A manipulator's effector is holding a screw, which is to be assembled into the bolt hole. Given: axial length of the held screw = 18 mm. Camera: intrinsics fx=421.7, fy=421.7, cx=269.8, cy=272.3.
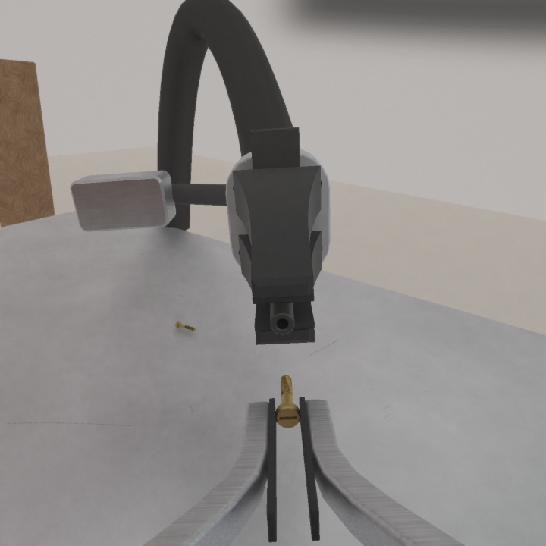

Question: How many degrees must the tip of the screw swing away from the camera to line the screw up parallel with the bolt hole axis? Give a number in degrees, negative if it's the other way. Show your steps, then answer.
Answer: Tip at [286, 379]
10 mm back along its center line: [287, 399]
If it were straight, that would be at [287, 404]
The difference has a component of 4.6 px closer to the camera
At about 3.26 px/mm, that's 4.6 / 3.26 = 1.4 mm
Its back end leans asin(1.4 / 10) = 8° that way, so its tip points farther from the camera
So: -8
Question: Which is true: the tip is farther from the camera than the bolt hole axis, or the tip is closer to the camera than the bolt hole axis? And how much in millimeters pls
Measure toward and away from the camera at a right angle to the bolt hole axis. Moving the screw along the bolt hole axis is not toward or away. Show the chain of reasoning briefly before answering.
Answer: Tip at [286, 379], bolt hole at [282, 324]
Gap along the axis ≈ 7.5 mm
Pushed straight in, it lands at [285, 363]
Its miss has a component of 38.7 px farther from the camera
Scale that way ≈ 3.06 px/mm
Offset = 38.7 / 3.06 = 12.6 mm
So: farther, 12.6 mm
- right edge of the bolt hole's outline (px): [288, 324]
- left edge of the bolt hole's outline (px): [276, 325]
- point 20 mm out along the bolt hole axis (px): [284, 367]
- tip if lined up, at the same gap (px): [283, 339]
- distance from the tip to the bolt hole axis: 12.7 mm
